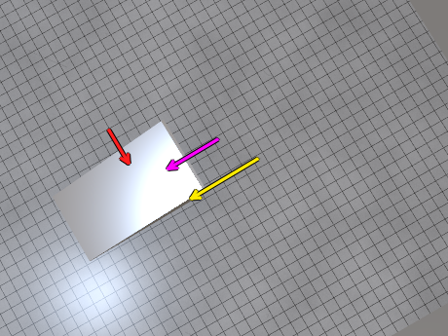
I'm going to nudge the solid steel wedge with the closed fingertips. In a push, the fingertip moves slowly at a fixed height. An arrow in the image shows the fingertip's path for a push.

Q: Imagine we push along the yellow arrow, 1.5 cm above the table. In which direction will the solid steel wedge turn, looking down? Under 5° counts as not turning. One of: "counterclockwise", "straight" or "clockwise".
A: clockwise
